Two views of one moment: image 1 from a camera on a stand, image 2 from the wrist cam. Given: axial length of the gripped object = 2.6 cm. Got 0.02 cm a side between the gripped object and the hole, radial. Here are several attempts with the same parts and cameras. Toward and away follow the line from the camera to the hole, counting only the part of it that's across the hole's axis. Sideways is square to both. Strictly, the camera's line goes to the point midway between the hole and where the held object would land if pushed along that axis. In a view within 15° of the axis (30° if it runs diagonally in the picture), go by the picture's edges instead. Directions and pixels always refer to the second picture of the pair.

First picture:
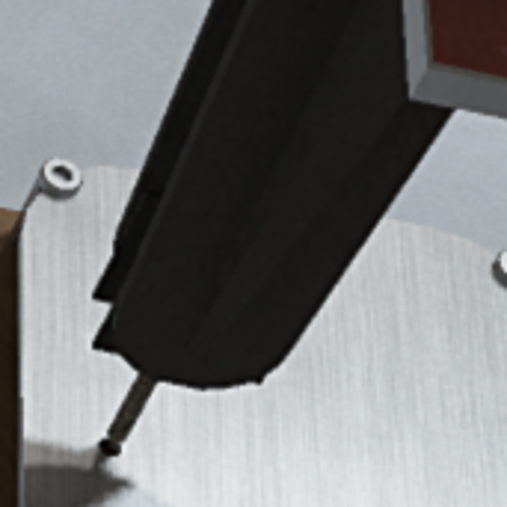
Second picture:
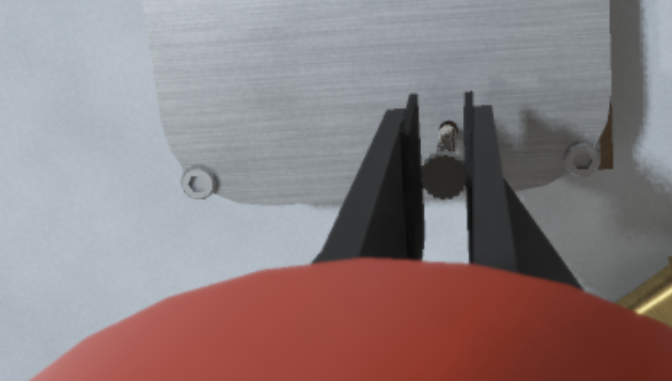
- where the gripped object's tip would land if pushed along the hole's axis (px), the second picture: (448, 129)

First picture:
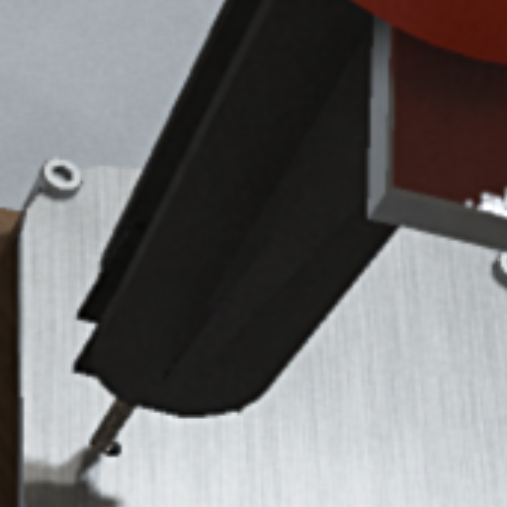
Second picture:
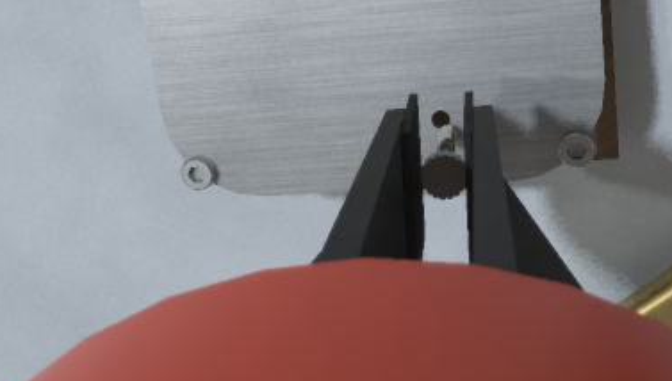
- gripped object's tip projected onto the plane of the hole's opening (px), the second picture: (448, 130)
